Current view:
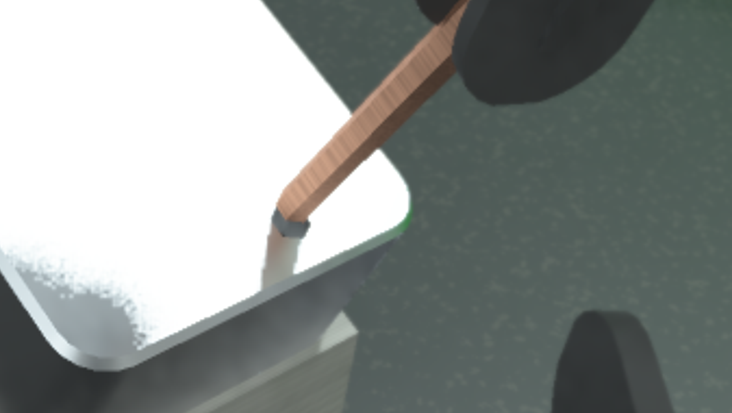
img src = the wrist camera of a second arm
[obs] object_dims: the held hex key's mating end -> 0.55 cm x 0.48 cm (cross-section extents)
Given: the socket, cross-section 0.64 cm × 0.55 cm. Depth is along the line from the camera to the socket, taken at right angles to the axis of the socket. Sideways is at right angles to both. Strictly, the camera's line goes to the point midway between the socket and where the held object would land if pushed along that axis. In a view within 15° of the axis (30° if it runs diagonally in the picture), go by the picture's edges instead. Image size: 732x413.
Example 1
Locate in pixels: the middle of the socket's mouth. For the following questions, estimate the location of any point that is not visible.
(291, 221)
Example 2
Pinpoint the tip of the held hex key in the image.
(291, 207)
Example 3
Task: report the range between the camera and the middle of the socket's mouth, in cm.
17.7 cm
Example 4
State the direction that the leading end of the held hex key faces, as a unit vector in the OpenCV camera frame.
[-0.37, 0.37, 0.85]
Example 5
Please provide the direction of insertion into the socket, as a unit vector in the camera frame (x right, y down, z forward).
[-0.29, 0.49, 0.82]
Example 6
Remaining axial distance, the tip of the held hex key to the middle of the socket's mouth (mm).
0.5 mm
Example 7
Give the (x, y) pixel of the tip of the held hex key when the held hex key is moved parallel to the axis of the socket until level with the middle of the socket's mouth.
(290, 209)
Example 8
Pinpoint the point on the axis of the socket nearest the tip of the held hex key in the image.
(292, 219)
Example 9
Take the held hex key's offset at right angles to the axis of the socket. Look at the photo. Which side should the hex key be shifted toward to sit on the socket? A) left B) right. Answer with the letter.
B
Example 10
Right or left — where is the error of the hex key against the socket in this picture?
Left
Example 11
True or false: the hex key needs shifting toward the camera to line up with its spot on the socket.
True
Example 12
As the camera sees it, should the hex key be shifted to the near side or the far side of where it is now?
the near side
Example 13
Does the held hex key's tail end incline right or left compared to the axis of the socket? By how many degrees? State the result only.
7.7 degrees right
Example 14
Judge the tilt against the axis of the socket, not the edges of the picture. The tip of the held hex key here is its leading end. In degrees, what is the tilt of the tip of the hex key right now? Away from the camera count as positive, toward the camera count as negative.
+3.2°
